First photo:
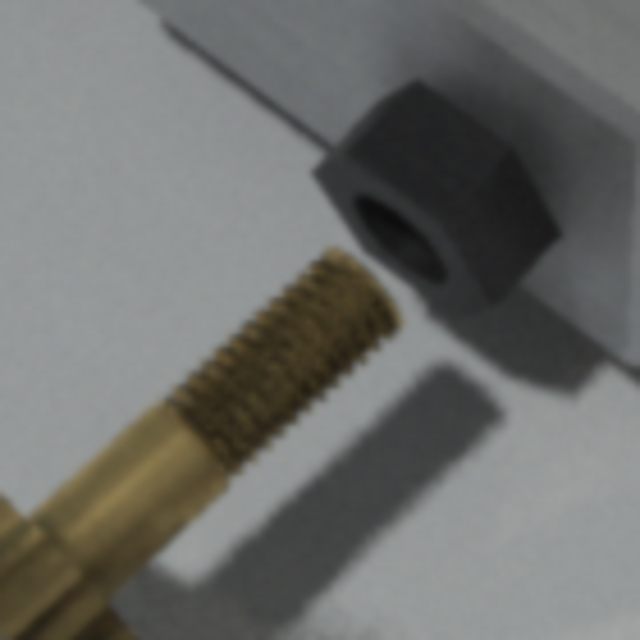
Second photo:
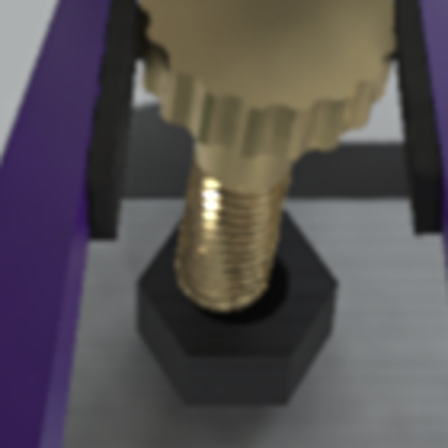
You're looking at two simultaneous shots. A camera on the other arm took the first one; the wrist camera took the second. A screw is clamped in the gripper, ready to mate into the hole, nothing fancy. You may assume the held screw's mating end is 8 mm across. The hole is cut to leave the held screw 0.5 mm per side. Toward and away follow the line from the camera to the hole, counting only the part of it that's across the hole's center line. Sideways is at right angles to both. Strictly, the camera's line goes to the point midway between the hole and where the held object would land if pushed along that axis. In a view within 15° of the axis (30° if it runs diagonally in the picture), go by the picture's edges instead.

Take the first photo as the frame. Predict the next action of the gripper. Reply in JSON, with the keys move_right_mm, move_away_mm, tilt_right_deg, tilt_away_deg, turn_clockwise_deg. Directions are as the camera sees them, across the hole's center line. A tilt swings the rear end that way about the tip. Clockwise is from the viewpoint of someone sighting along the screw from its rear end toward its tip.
{"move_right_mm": -0.6, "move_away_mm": 2.8, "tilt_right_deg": 4, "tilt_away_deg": -2, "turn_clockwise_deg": 0}
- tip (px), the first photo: [367, 287]
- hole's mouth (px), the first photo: [400, 239]
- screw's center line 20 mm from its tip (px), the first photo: [153, 480]
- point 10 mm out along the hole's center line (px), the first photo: [306, 337]
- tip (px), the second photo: [221, 271]
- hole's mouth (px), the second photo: [238, 281]
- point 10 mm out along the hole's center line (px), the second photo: [242, 213]
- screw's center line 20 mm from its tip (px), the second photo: [249, 125]
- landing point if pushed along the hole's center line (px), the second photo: [219, 304]
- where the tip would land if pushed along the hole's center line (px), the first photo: [415, 236]
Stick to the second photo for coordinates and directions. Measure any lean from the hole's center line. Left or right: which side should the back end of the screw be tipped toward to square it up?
Left
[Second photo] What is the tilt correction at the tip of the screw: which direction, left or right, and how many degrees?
Right, 4°
